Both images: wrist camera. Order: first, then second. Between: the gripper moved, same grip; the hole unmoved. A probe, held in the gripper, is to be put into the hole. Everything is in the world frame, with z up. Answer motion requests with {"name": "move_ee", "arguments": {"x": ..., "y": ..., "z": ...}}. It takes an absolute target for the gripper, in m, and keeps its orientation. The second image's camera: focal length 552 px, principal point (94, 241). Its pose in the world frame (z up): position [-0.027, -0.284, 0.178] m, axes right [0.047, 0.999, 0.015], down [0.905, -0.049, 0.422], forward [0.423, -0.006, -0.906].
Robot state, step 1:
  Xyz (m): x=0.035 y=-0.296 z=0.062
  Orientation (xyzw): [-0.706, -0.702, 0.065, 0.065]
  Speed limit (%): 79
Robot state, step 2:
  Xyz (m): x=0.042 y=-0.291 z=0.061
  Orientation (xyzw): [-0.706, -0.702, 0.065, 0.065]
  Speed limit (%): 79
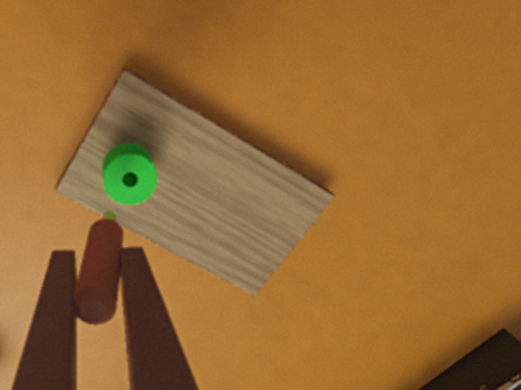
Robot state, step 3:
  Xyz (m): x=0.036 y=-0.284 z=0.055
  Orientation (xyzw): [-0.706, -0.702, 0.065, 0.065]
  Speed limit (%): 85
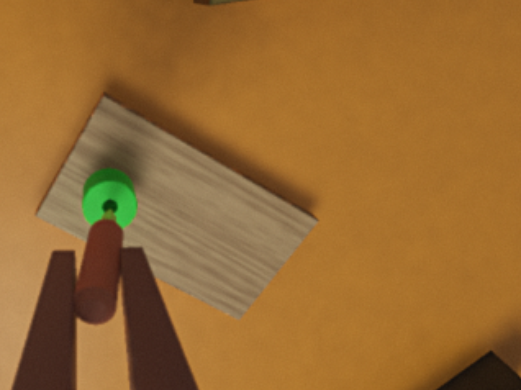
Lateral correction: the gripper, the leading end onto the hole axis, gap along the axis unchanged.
{"name": "move_ee", "arguments": {"x": 0.036, "y": -0.284, "z": 0.055}}
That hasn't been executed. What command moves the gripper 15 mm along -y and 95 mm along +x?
{"name": "move_ee", "arguments": {"x": 0.131, "y": -0.299, "z": 0.055}}
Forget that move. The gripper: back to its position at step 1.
{"name": "move_ee", "arguments": {"x": 0.035, "y": -0.296, "z": 0.062}}
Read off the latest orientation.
[-0.706, -0.702, 0.065, 0.065]
